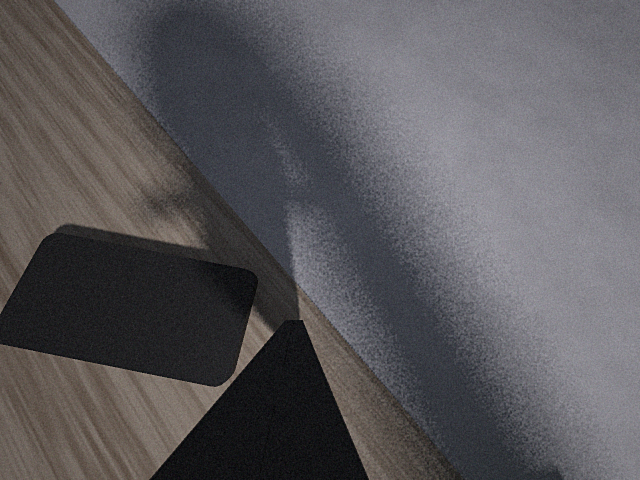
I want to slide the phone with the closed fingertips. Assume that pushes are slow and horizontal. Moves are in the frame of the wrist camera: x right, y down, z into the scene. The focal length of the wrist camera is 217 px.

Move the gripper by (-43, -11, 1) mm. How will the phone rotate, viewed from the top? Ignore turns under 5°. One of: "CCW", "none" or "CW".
none
